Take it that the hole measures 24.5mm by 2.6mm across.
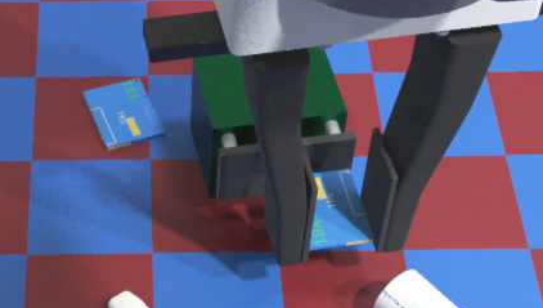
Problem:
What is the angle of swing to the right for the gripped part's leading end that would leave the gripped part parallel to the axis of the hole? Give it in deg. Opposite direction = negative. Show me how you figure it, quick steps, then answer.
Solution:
Leading end at (316, 174)
30 mm back along its center line: (338, 240)
If it were straight, that would be at (338, 240)
The difference has a component of 0.1 px to the right
At about 2.96 px/mm, that's 0.1 / 2.96 = 0.0 mm
Its rear end leans asin(0.0 / 30) = 0° that way
Final answer: 0
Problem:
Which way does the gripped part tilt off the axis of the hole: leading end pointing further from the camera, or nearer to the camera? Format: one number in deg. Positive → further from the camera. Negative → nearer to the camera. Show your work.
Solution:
Leading end at (316, 174)
30 mm back along its center line: (338, 240)
If it were straight, that would be at (338, 240)
The difference has a component of 0.2 px further from the camera
At about 1.72 px/mm, that's 0.2 / 1.72 = 0.1 mm
Its rear end leans asin(0.1 / 30) = 0° that way
Final answer: 0
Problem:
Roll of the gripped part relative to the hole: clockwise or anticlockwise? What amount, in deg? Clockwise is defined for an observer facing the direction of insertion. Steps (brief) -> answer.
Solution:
Across its leading end, its midline runs from (283, 179) to (348, 170)
Matched to the hole, that would run from (283, 179) to (348, 170)
So it's rolled about 0°
Final answer: 0 deg
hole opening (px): (287, 169)
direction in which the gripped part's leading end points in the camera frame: [-0.16, -0.76, 0.62]
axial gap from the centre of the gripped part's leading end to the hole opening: 5.6 mm
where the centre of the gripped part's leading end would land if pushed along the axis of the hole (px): (312, 163)
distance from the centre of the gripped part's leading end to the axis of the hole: 9.2 mm
